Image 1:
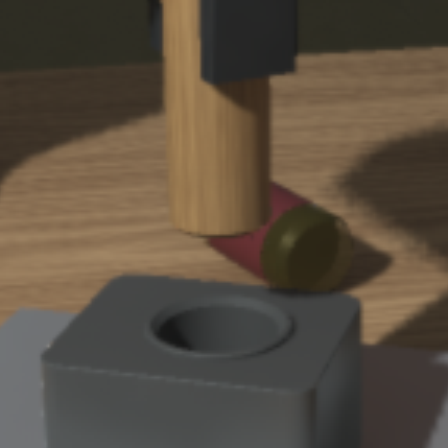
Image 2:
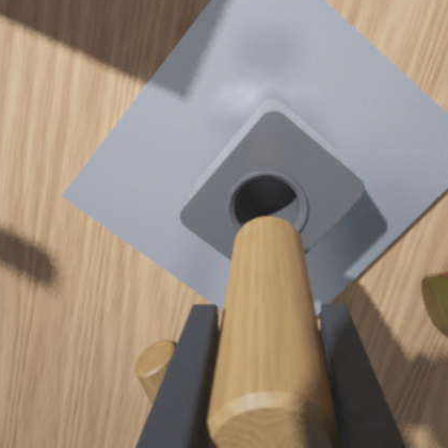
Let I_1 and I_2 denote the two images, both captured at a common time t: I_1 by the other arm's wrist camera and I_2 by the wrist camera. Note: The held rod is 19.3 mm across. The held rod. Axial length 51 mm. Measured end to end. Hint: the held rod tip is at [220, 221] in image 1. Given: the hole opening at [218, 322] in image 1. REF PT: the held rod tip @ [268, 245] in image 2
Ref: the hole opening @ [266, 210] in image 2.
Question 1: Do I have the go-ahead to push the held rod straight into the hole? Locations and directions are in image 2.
Yes. It's lined up and straight, so push it straight in.
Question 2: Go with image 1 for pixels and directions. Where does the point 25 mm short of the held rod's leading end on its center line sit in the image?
[217, 93]
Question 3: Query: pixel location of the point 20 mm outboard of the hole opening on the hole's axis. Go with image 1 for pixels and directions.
[216, 224]
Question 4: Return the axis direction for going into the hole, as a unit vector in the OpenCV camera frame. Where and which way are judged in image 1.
[0.00, 0.96, 0.27]
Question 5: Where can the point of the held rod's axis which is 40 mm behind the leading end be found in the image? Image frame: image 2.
[269, 379]
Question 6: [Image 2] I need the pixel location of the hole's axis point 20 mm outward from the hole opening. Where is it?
[266, 242]
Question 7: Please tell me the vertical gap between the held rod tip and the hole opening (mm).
20.1 mm
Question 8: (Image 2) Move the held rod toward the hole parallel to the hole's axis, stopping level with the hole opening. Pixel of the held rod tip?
[268, 213]
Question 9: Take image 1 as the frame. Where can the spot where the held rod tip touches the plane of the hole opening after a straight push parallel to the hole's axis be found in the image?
[222, 320]
